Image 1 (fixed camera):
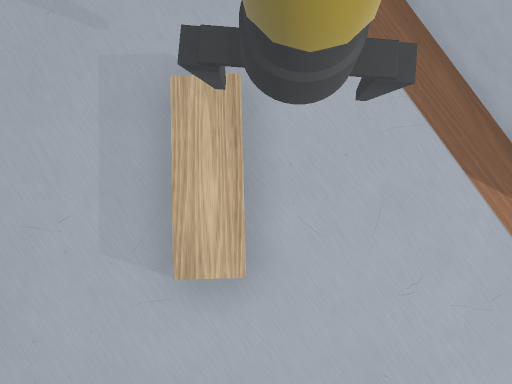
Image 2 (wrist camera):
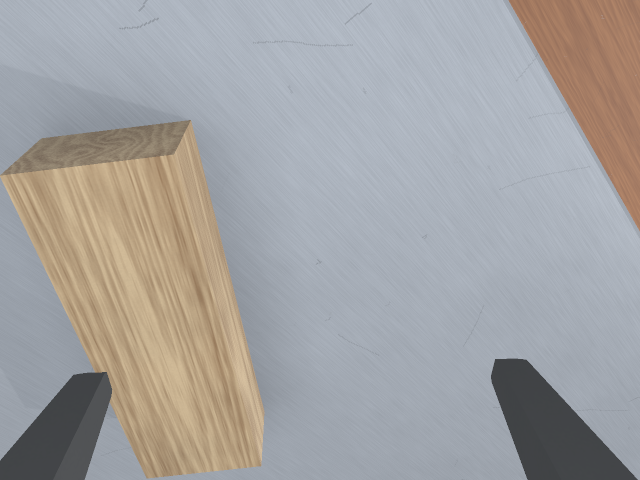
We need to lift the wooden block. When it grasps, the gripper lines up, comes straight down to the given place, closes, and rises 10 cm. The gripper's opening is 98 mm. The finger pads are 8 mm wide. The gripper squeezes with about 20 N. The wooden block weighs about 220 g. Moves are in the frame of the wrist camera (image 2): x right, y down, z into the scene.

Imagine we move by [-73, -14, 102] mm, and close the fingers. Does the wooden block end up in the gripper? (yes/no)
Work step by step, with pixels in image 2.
Open fingertips: [40, 287] and [259, 281]
Their height above the table: 10 mm
Way in: clear.
The fingers overlap it by 25 mm from their tips.
Width at the pads: 62 mm
Once gripped, the pads press on it about 5° from head-on.
Weight: about 220 g
Center of mass: [165, 323], 17 mm horizontally from the middle of where it's gripped
The pads can hold that.
Answer: yes

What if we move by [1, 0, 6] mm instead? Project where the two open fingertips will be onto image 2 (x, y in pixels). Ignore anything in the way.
[122, 373] and [489, 361]

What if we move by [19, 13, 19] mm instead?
[200, 408] and [534, 396]
